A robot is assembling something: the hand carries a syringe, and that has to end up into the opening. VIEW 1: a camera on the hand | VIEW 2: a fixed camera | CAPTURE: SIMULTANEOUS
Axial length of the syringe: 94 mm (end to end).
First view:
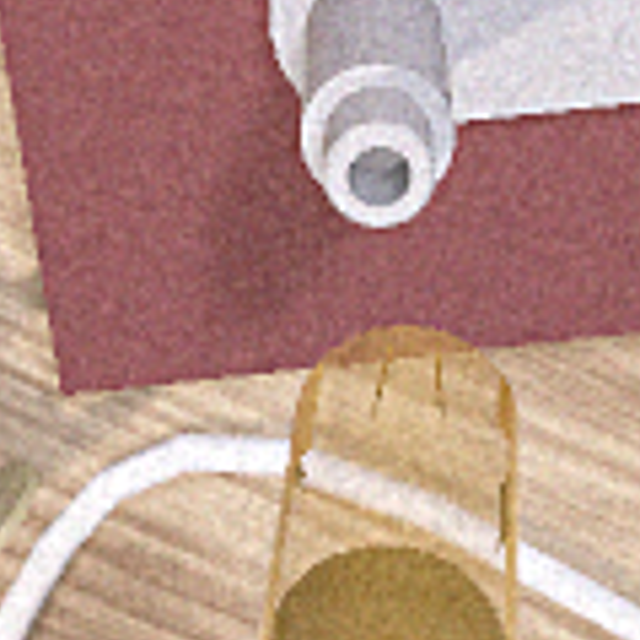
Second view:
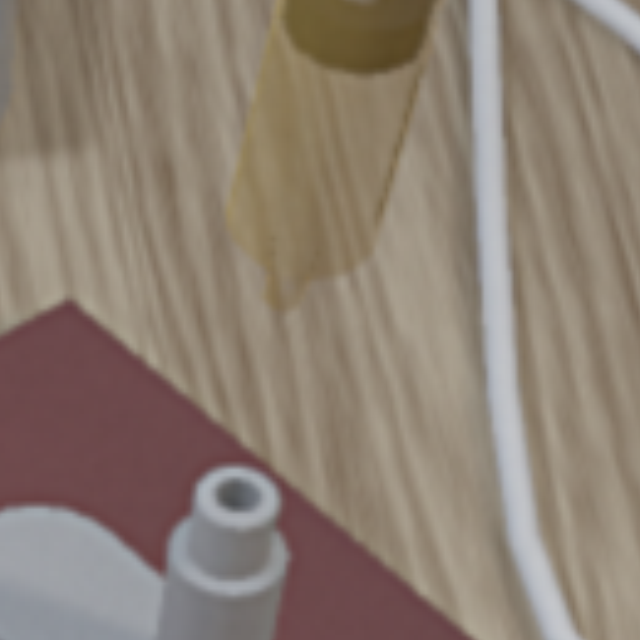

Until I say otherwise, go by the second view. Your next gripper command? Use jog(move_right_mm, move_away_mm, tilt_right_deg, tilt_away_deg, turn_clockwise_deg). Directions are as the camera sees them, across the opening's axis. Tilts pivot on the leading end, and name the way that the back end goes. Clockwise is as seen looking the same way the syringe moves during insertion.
jog(-1.1, -4.0, -3, 2, 0)
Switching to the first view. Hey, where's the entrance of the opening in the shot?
(379, 176)
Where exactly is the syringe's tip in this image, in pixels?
(413, 356)
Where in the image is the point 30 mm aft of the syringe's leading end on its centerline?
(394, 566)
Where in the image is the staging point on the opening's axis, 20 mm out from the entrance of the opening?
(383, 275)
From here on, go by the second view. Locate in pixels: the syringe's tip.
(282, 298)
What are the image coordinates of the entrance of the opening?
(238, 495)
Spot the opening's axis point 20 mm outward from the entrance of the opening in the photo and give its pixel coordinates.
(259, 368)
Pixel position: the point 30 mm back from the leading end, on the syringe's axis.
(335, 94)
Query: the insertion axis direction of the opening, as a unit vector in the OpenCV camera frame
[-0.03, 0.62, 0.78]
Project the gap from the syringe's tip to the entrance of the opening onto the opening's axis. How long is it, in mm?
27.1 mm
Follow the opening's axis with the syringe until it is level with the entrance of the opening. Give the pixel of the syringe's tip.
(252, 472)
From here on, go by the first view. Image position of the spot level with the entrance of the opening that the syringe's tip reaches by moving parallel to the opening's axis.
(404, 215)
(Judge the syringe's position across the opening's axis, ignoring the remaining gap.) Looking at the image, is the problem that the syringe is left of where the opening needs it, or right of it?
It's right of it.
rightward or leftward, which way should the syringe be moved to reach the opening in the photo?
leftward
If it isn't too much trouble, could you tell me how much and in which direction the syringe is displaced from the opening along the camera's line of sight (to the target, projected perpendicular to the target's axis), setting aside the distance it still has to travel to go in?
3.6 mm away from the camera
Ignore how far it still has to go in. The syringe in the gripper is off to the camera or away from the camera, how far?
Away from the camera, 3.6 mm.
